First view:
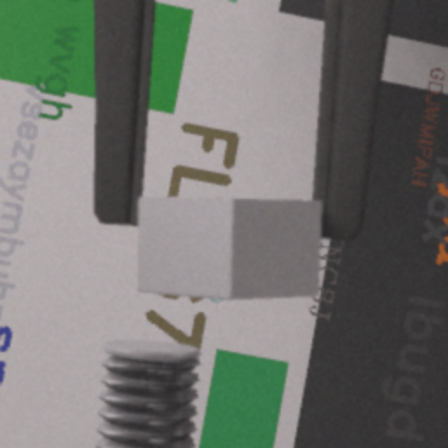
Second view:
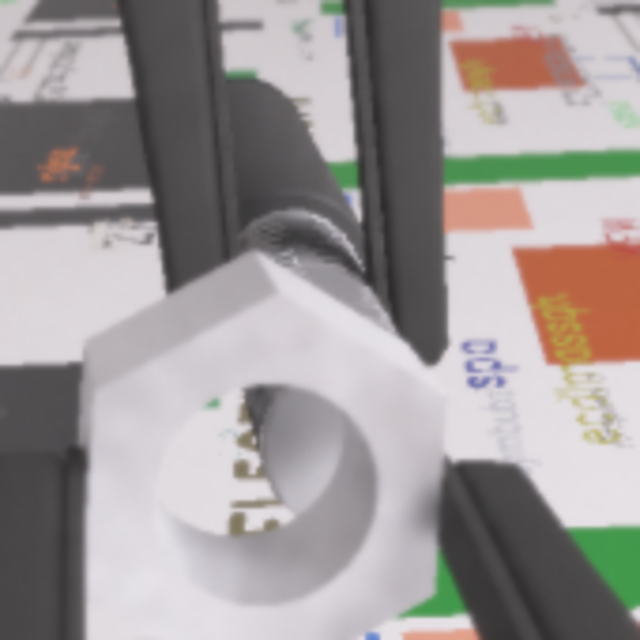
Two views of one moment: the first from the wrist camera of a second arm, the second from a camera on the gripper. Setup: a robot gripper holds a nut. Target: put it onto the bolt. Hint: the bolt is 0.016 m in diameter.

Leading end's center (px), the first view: (224, 289)
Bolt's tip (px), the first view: (152, 346)
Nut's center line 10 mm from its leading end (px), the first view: (226, 222)
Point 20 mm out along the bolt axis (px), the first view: (160, 218)
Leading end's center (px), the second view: (242, 434)
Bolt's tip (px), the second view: (351, 446)
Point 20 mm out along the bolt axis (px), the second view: (389, 546)
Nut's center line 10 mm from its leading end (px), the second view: (260, 478)
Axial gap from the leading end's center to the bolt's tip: 9.9 mm
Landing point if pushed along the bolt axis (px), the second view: (232, 390)
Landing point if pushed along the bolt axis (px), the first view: (220, 354)
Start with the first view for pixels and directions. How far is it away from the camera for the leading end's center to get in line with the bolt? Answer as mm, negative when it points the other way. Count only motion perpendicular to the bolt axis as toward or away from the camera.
4.4
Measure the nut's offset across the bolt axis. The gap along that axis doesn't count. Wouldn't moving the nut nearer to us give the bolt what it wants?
No
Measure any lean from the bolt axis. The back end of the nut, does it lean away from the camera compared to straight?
No
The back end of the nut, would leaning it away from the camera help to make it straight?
Yes
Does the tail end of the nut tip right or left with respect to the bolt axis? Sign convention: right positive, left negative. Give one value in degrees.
-3
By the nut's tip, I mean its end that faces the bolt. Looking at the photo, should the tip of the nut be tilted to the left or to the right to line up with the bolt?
To the left.
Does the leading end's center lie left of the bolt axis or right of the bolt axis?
Right
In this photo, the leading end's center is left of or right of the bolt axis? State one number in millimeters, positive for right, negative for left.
10.5
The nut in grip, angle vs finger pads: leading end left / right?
Right
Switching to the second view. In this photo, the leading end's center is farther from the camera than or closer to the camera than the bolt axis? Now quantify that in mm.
Closer, 7.9 mm
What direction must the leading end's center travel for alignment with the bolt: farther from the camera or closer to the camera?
Farther
